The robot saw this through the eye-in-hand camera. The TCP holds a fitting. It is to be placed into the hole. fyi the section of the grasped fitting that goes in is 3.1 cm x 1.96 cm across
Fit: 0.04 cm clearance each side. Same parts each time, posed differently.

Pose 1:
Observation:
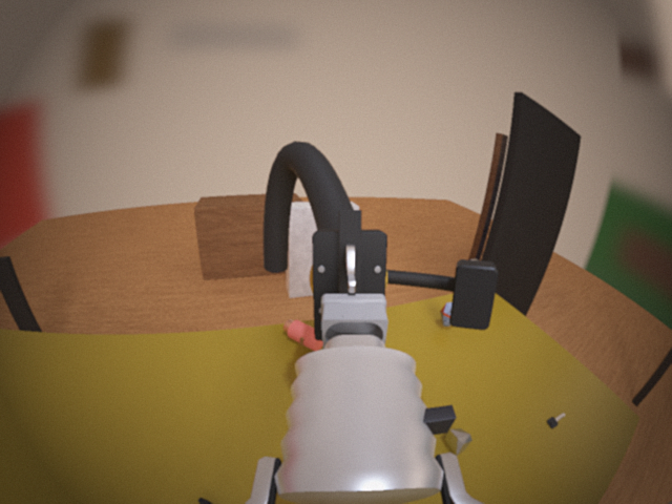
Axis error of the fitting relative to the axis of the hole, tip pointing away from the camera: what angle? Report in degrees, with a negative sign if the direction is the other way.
0.0
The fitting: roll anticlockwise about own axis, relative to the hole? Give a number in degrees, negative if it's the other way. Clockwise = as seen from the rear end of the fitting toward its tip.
0.0
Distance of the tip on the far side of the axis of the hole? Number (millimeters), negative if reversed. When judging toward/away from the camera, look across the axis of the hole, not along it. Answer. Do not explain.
0.0
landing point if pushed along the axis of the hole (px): (354, 336)

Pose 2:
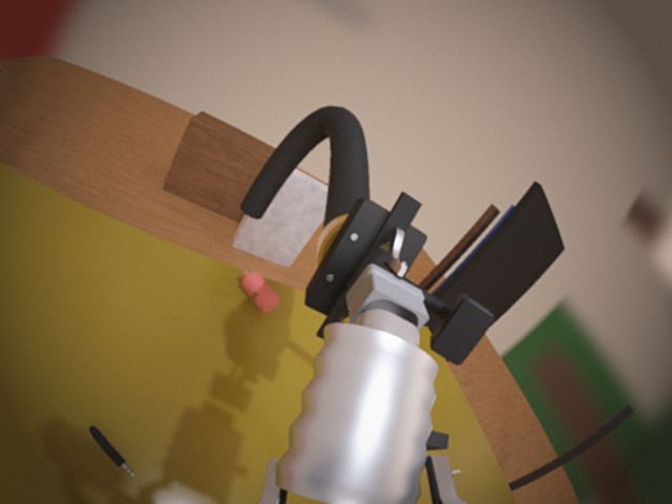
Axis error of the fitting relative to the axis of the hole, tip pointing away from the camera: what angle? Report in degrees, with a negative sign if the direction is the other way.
-13.2
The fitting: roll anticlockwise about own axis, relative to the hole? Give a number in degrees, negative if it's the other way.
-0.8
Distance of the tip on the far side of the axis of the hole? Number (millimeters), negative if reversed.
-4.1
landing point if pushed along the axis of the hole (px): (387, 314)

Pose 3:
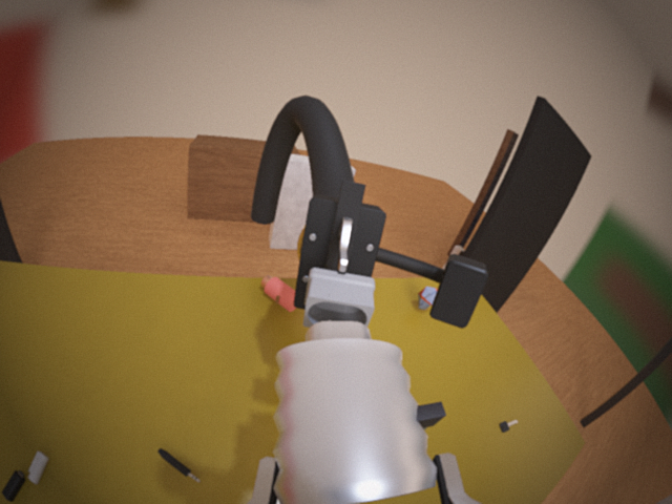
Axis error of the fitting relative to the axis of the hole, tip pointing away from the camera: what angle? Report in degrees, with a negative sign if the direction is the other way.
-2.2
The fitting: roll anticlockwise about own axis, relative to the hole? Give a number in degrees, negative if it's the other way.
1.4
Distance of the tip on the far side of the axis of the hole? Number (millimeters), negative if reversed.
-3.3
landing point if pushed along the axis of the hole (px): (339, 313)

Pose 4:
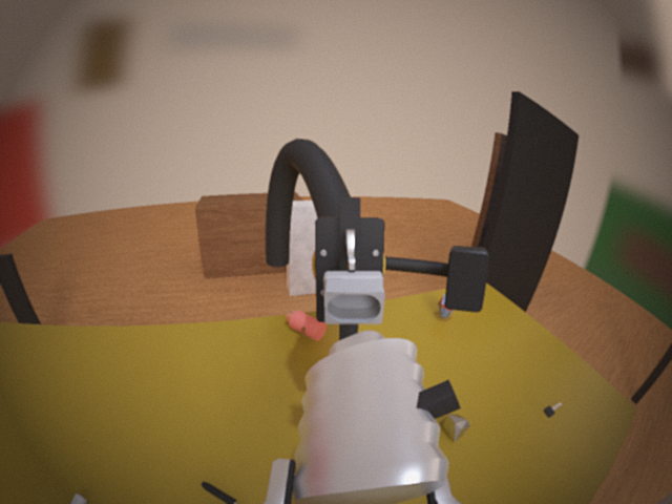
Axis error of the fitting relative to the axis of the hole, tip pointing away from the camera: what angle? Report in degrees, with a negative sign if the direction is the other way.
0.0
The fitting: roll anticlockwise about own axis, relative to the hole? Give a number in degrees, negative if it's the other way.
29.8
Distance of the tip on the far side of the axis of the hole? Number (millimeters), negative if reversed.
5.4
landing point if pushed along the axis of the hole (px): (355, 316)

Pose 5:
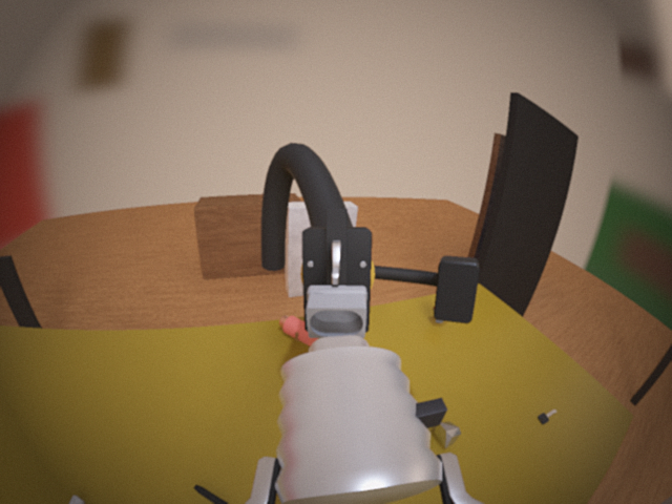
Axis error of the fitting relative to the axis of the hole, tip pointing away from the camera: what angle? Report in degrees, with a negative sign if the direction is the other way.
0.6
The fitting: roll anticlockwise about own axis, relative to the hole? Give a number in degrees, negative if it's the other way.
0.0
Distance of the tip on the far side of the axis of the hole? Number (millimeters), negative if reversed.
-2.2
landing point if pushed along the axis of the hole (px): (339, 321)

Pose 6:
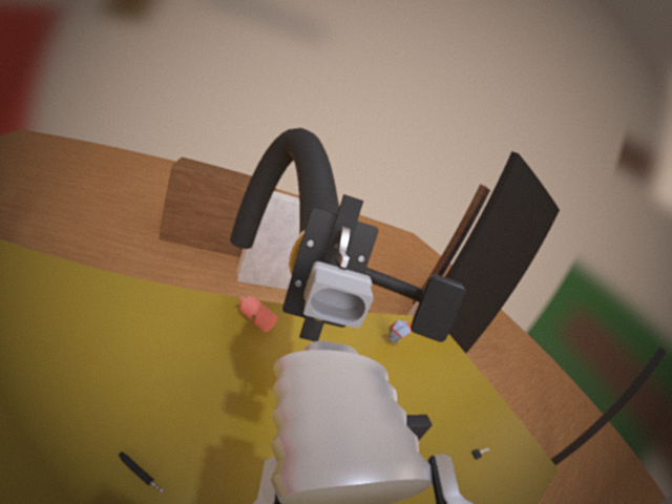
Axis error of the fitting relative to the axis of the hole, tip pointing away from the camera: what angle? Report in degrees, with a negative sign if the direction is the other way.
3.6
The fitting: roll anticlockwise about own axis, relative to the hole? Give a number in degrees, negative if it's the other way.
-0.7
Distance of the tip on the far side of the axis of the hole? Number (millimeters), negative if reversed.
16.2
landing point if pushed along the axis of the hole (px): (329, 328)
